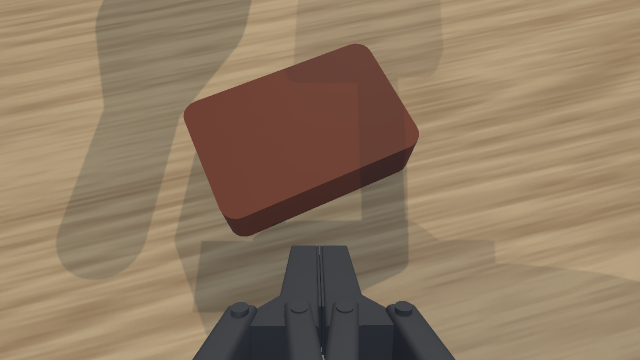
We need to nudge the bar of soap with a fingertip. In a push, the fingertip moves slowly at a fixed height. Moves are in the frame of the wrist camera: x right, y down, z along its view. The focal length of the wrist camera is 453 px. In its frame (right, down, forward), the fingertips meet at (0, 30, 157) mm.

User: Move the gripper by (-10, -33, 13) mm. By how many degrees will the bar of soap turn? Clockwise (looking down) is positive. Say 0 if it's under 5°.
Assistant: 17
